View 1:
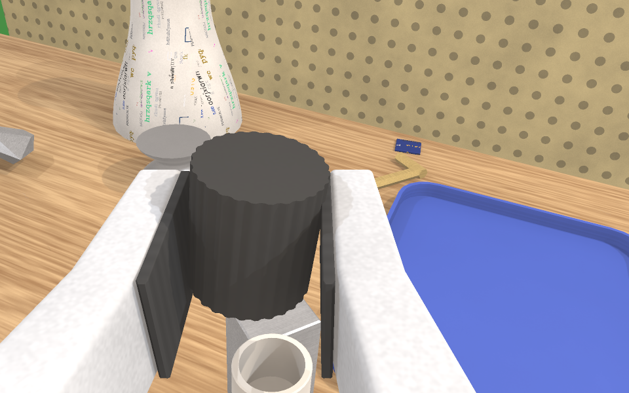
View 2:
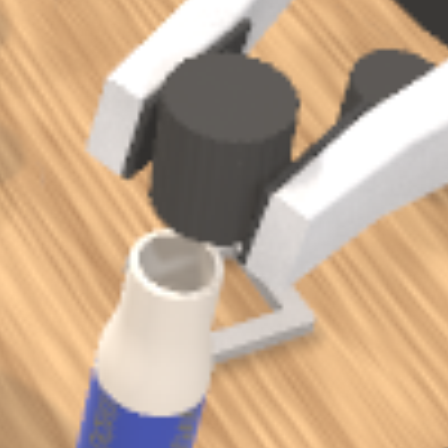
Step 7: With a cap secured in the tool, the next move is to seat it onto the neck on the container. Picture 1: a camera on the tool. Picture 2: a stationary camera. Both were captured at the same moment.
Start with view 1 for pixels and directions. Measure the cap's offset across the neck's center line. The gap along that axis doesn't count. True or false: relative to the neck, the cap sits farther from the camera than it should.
True
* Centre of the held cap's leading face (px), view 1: [249, 275]
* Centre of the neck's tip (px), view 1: [272, 363]
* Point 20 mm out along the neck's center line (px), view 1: [275, 288]
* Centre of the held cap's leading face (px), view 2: [215, 199]
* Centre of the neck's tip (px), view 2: [177, 263]
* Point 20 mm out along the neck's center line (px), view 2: [196, 184]
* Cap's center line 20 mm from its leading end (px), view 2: [228, 110]
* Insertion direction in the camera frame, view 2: [0.00, 0.73, 0.68]
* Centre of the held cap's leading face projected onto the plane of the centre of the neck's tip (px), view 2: [194, 284]
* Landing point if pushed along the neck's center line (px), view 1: [248, 355]
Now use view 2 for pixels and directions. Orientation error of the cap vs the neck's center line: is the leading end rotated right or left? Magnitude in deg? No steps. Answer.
Right, 4°
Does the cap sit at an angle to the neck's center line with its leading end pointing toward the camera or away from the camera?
Toward
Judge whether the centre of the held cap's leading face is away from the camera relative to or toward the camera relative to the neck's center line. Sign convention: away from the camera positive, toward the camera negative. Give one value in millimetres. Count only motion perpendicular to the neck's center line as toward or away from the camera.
-3.7
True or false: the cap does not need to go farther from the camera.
False
